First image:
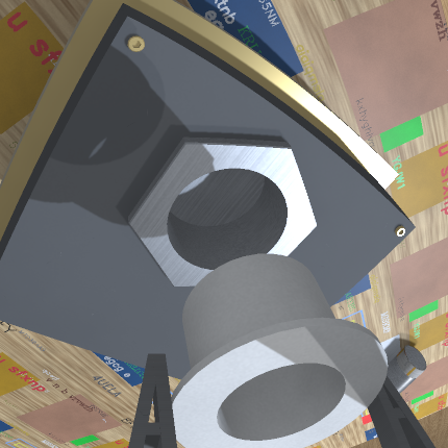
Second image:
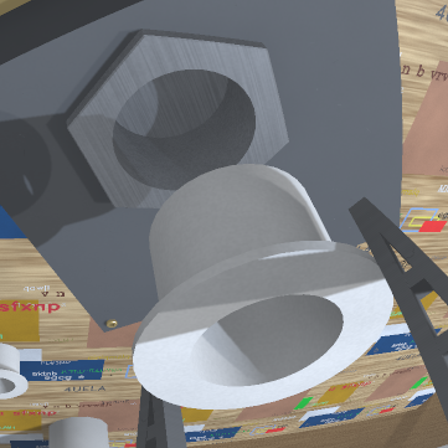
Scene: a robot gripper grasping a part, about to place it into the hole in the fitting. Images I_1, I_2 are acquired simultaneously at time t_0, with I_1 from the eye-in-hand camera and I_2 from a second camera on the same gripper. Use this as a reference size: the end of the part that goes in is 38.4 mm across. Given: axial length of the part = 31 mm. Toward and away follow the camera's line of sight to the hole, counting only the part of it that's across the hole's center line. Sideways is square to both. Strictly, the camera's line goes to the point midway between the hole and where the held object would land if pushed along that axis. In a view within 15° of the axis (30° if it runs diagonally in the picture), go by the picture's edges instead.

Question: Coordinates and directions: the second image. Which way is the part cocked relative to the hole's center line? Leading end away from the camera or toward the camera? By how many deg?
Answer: 3° away
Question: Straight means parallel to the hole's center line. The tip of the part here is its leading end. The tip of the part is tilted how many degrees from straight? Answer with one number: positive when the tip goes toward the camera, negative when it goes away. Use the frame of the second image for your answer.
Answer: -3°
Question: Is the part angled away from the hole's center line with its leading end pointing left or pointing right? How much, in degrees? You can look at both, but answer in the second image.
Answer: 1° right
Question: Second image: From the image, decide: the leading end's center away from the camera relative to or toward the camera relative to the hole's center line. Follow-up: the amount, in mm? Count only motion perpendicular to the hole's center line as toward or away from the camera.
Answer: 4 mm away
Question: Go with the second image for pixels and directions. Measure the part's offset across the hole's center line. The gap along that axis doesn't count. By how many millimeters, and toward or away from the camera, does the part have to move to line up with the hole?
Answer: 4 mm toward the camera.
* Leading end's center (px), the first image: [252, 311]
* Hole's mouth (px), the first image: [228, 223]
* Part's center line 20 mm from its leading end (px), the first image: [271, 369]
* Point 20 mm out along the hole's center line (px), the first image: [243, 263]
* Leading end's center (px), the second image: [232, 232]
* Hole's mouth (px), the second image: [185, 134]
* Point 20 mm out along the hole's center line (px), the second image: [204, 182]
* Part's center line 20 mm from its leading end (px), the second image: [255, 302]
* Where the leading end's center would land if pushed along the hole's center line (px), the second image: [197, 141]
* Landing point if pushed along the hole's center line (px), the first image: [227, 234]
